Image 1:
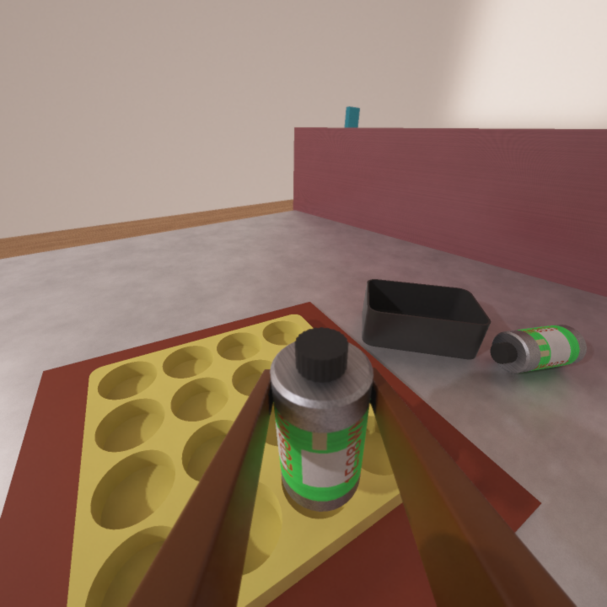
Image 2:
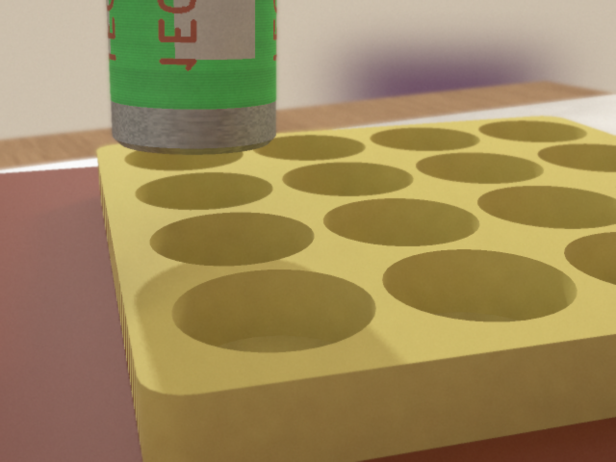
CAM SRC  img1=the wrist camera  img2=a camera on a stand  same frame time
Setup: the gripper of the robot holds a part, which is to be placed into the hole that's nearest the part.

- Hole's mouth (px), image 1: (317, 477)
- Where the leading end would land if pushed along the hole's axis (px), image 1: (317, 494)
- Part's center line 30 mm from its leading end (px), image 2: (193, 33)
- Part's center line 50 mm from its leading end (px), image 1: (320, 411)
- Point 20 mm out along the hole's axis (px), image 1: (318, 460)
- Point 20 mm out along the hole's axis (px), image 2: (230, 170)

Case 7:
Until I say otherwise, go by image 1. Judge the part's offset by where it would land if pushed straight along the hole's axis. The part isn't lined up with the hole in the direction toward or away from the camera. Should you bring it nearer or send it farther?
Farther

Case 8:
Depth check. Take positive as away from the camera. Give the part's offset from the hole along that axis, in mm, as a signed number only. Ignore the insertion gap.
-10
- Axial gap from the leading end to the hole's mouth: 28 mm
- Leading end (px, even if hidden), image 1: (320, 469)
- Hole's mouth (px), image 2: (232, 236)
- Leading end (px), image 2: (195, 141)

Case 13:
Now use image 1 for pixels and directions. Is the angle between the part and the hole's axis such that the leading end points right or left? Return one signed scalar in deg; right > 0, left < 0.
3

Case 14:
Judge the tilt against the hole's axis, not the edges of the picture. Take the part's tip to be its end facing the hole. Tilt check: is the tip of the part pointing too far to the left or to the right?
right
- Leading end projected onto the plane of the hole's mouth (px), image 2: (200, 234)
